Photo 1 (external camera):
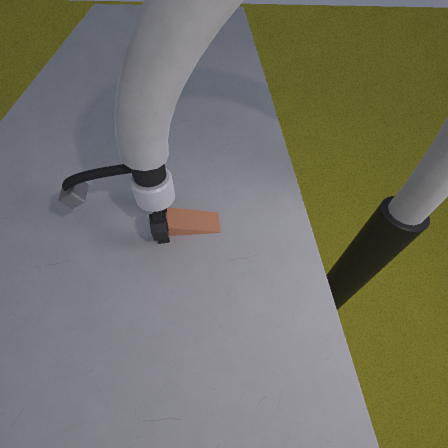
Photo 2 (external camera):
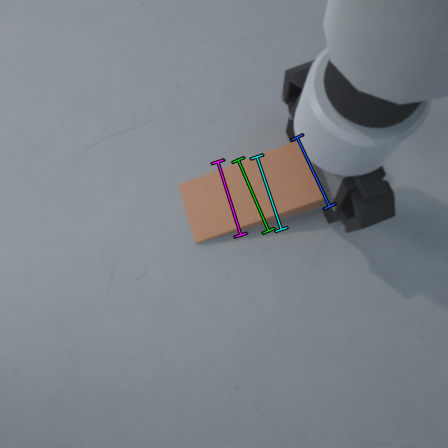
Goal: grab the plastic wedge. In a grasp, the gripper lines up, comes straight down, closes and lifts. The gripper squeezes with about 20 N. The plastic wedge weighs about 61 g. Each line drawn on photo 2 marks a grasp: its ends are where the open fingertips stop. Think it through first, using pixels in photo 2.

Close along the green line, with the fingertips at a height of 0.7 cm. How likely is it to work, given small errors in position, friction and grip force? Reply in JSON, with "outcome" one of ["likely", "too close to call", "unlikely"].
Open fingertips: (238, 160) and (268, 230)
Way in: clear.
The fingers overlap it by 1.2 cm from their tips.
Width at the pads: 4.8 cm
Once gripped, the pads press on it head-on.
Weight: about 61 g
Center of mass: (264, 188), 0.9 cm horizontally from the middle of where it's gripped
The pads can hold that.
Answer: {"outcome": "likely"}
